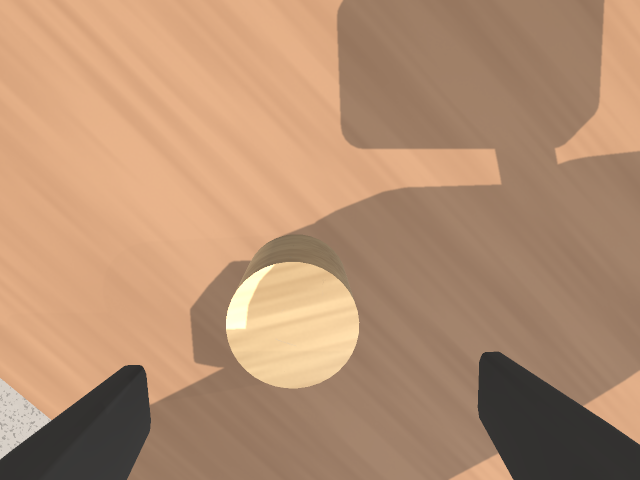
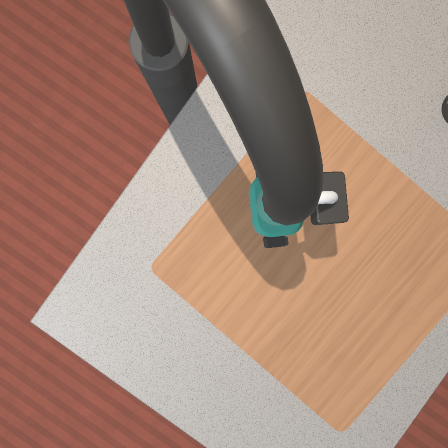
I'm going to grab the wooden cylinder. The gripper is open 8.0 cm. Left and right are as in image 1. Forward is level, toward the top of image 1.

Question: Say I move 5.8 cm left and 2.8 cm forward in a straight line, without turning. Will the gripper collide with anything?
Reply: Yes
